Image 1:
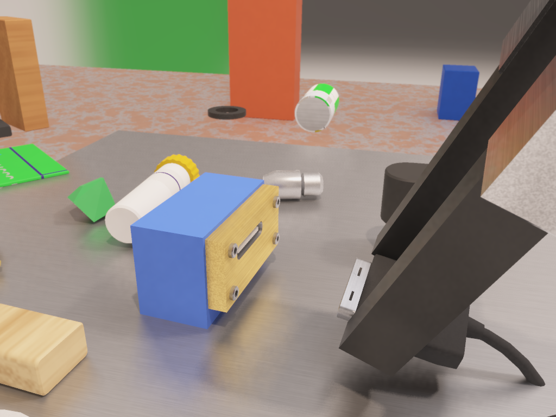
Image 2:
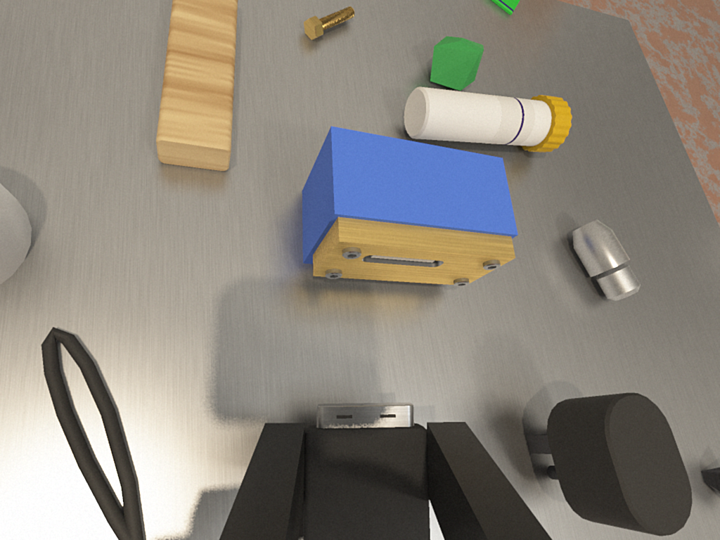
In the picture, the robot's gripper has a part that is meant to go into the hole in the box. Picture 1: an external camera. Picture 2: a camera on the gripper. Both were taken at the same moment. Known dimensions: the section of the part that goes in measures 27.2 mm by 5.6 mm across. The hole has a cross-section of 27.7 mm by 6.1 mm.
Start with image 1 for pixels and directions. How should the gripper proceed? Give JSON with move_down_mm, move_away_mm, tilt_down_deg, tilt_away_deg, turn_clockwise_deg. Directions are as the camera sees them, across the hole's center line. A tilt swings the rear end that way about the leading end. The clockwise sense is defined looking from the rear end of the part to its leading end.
{"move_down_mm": -10.9, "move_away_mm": 10.2, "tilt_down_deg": -9, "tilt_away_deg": -6, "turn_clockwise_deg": 16}
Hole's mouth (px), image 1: [250, 239]
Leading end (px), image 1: [346, 285]
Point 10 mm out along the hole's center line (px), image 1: [273, 243]
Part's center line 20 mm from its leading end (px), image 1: [401, 304]
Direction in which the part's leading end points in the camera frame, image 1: [-0.93, -0.30, 0.20]
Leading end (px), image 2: [365, 404]
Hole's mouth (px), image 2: [403, 261]
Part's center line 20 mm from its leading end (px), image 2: [366, 479]
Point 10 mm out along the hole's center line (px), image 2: [406, 291]
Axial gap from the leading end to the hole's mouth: 0.043 m
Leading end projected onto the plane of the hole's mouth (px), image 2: [357, 262]
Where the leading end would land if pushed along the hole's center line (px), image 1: [236, 265]
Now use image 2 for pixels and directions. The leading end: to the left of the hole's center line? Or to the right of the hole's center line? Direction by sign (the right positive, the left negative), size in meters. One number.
-0.015
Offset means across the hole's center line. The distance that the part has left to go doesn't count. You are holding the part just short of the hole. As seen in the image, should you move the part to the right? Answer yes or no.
Yes
